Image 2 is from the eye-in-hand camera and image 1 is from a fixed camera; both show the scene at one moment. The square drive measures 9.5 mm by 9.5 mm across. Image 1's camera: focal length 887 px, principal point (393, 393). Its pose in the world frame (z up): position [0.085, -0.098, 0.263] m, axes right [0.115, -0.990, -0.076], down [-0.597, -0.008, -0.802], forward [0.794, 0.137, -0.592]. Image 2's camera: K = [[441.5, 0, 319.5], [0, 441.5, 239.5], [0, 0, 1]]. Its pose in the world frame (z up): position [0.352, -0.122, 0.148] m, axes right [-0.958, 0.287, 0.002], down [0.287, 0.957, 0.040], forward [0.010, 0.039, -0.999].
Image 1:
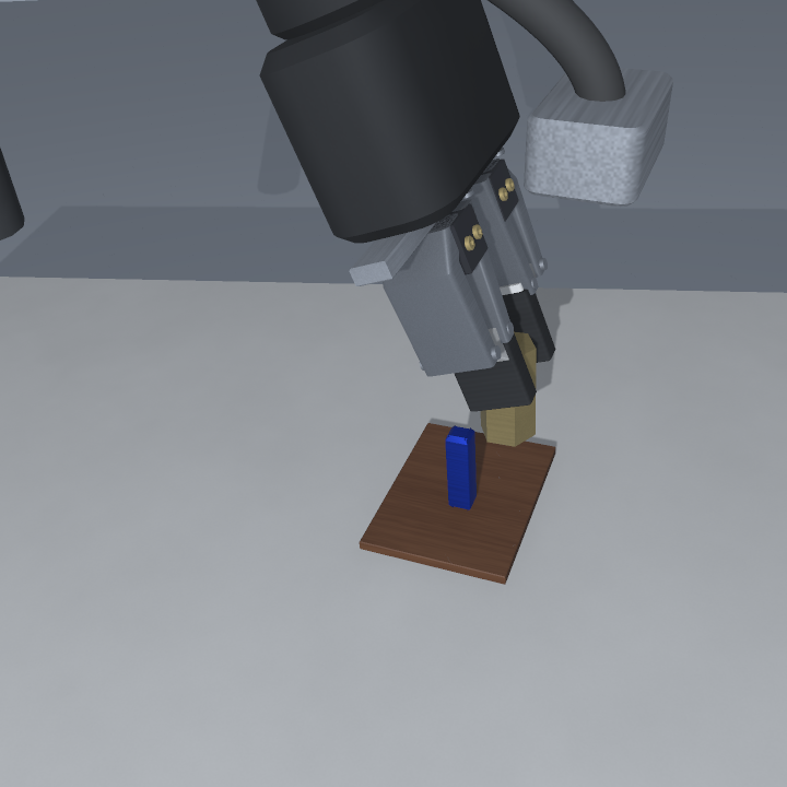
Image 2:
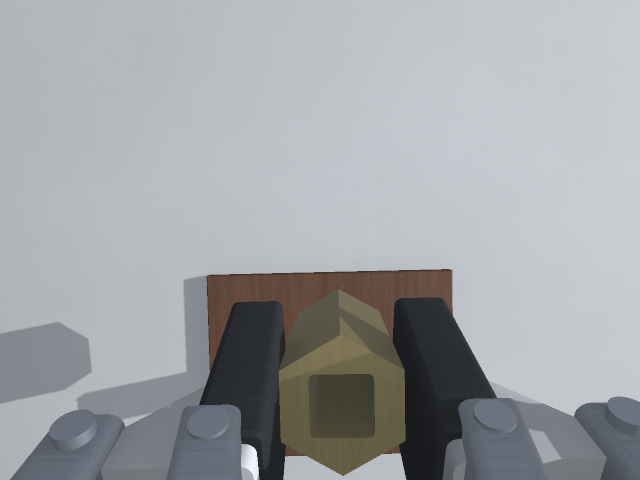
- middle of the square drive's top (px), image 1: (459, 432)
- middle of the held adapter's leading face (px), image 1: (508, 430)
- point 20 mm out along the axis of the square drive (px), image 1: (458, 391)
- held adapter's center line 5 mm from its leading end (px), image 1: (507, 420)
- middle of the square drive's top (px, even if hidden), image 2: (363, 405)
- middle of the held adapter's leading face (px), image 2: (339, 334)
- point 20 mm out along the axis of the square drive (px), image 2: (373, 448)
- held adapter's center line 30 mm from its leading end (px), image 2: (340, 382)
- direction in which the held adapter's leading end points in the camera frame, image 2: [0.03, -0.07, 1.00]
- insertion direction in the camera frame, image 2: [0.00, -0.04, 1.00]
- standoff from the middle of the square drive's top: 1 mm
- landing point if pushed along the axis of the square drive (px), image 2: (339, 333)
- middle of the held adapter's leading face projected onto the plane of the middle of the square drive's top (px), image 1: (508, 431)
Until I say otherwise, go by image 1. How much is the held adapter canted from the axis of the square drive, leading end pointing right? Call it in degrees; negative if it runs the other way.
0.8
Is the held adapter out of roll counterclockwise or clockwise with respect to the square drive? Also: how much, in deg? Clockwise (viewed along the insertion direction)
0.0°
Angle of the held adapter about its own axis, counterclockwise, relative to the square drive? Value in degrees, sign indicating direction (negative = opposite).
0.0
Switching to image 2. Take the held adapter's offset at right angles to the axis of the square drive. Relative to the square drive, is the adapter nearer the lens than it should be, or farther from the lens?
Nearer
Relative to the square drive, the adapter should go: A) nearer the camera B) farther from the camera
B
